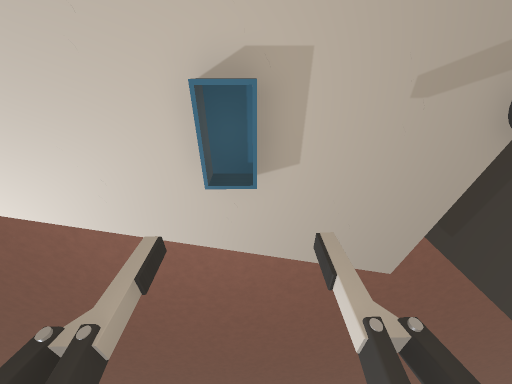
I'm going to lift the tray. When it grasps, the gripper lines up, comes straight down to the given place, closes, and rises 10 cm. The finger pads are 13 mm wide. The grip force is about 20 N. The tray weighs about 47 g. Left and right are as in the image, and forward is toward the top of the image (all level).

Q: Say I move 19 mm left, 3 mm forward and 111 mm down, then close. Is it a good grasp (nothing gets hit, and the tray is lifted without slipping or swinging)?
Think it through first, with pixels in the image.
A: Open fingertips: [185, 167] and [271, 166]
Their height above the table: 12 mm
Way in: clear.
The fingers overlap it by 21 mm from their tips.
Width at the pads: 55 mm
Once gripped, the pads press on it head-on.
Weight: about 47 g
Center of mass: [229, 136], 34 mm horizontally from the middle of where it's gripped
The pads can hold that.
Answer: Yes.
